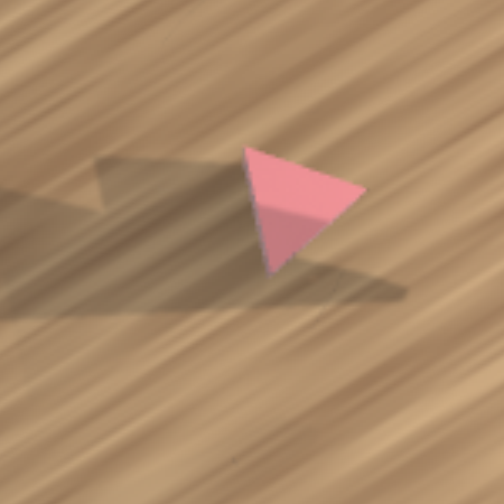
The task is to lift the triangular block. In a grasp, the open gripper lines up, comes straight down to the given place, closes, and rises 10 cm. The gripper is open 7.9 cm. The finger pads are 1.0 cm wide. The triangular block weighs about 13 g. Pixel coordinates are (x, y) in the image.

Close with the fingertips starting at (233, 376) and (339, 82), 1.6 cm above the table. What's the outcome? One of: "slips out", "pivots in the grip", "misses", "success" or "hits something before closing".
success
